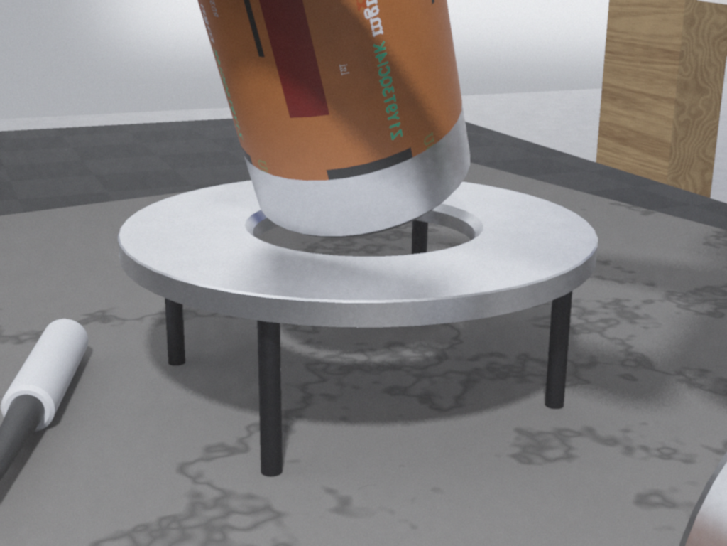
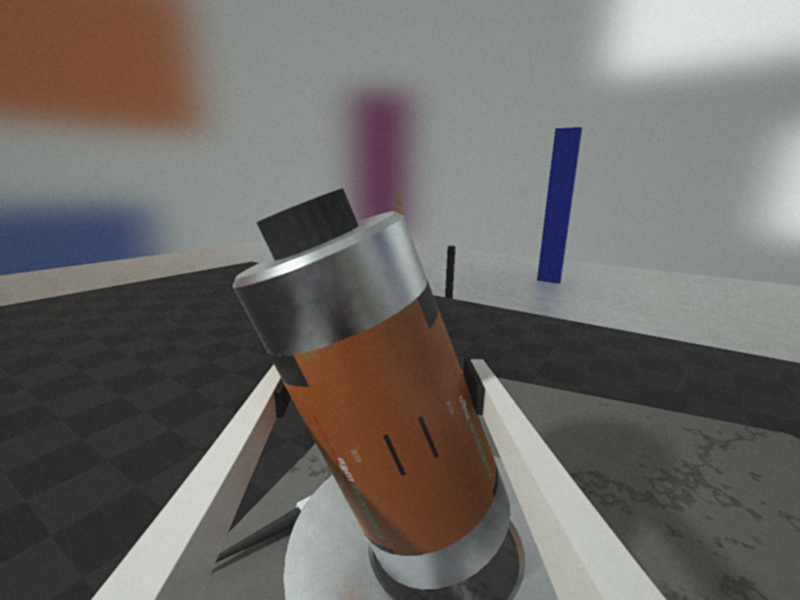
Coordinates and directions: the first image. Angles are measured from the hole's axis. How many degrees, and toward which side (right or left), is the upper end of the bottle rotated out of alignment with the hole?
11° to the left
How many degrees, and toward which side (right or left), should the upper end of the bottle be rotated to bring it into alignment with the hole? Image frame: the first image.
11° to the right
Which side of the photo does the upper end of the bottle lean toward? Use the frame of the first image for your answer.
The left.
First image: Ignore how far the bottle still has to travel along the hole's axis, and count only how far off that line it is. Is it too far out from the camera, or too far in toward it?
Too far in toward the camera, 2.4 mm.
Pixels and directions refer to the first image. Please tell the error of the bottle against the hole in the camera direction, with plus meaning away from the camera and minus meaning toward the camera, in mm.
-2.4 mm
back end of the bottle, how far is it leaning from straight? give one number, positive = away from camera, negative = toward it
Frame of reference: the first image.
-19°
